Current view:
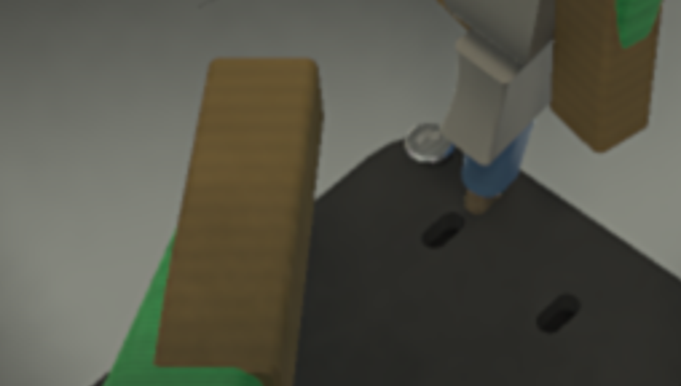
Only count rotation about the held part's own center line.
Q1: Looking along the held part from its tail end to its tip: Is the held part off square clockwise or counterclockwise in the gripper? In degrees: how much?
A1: Counterclockwise, 15°
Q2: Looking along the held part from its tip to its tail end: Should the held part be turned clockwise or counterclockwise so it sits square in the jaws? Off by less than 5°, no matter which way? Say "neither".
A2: Counterclockwise
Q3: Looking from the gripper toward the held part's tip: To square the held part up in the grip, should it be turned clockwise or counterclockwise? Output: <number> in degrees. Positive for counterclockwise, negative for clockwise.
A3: -15
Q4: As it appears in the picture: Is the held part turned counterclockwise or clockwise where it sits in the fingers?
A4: Counterclockwise
